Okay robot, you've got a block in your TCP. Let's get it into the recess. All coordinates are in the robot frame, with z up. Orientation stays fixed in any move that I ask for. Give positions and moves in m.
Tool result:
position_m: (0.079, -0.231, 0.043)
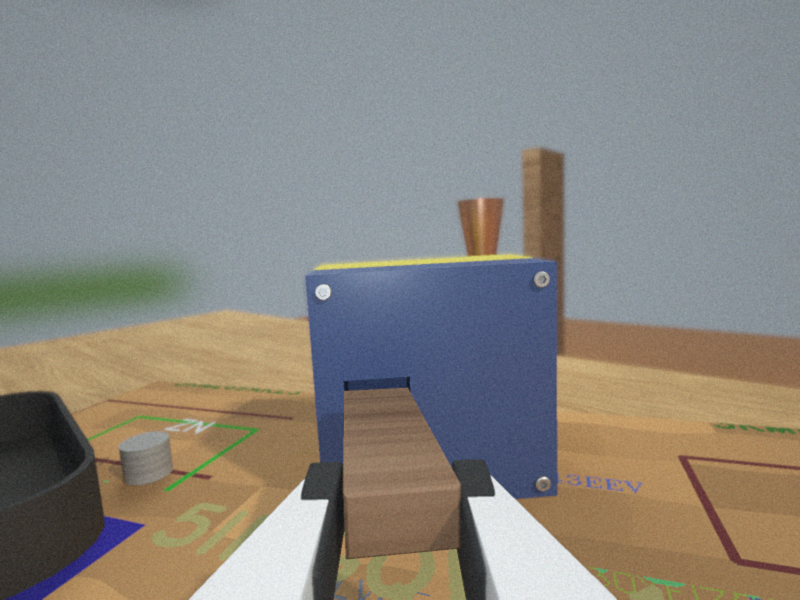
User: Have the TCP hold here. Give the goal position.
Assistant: (0.079, -0.231, 0.043)
